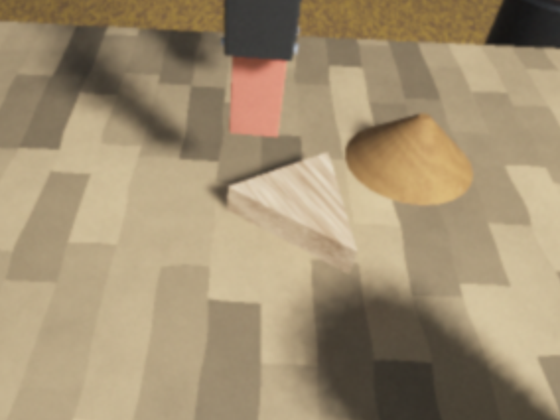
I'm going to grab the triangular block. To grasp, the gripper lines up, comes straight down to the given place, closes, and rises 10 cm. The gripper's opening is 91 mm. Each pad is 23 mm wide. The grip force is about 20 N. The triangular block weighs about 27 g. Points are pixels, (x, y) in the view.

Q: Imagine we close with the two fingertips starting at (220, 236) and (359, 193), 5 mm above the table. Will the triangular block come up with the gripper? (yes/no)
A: yes
